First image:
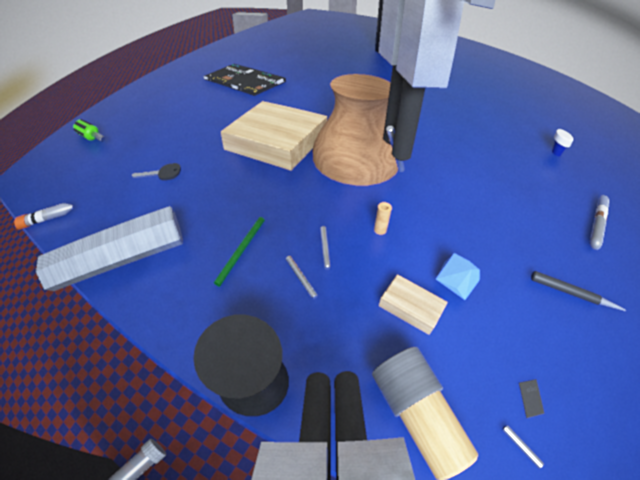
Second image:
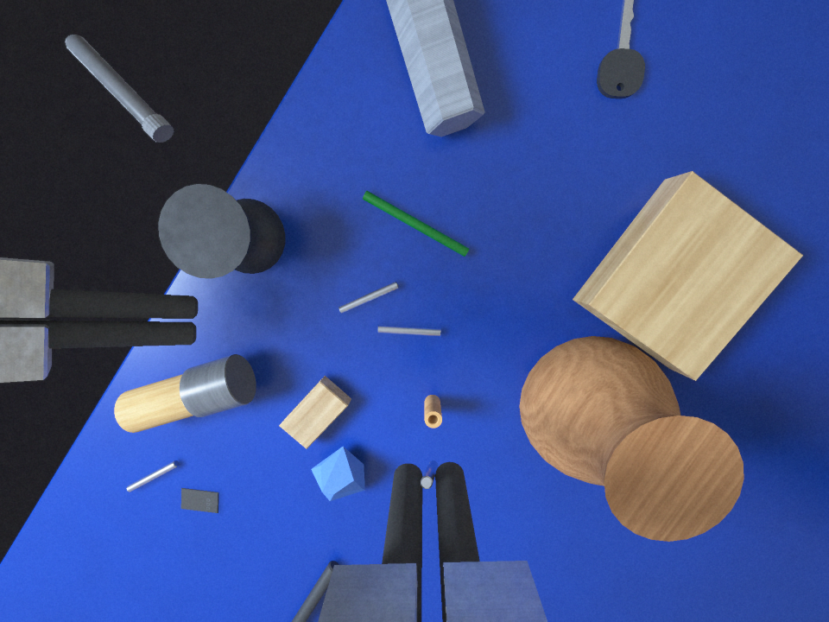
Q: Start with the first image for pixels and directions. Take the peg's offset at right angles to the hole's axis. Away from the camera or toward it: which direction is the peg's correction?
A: Toward the camera.
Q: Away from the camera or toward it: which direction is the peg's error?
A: Away from the camera.
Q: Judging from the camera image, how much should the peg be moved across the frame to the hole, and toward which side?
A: 5.9 mm toward the left
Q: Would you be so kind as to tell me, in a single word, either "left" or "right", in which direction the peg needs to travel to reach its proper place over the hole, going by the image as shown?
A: left
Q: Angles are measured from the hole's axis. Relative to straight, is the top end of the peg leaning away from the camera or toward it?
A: It leans 14 degrees toward the camera.
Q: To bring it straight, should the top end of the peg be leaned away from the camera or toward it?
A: Lean it 14 degrees away from the camera.
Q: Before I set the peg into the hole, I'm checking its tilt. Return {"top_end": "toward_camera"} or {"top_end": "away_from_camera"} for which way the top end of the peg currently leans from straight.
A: {"top_end": "toward_camera"}
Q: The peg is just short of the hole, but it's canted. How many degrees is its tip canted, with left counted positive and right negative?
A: -18°
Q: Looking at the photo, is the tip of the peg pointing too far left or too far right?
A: It's pointing too far right.
